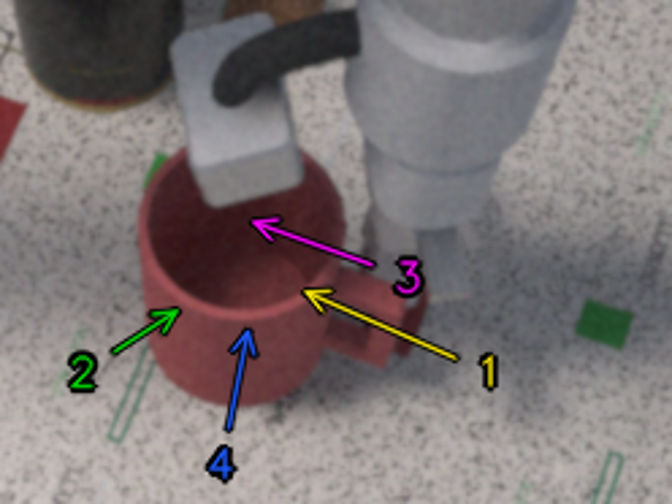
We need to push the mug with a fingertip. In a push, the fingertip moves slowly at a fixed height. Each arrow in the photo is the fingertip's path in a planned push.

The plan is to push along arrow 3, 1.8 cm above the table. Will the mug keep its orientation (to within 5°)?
No.
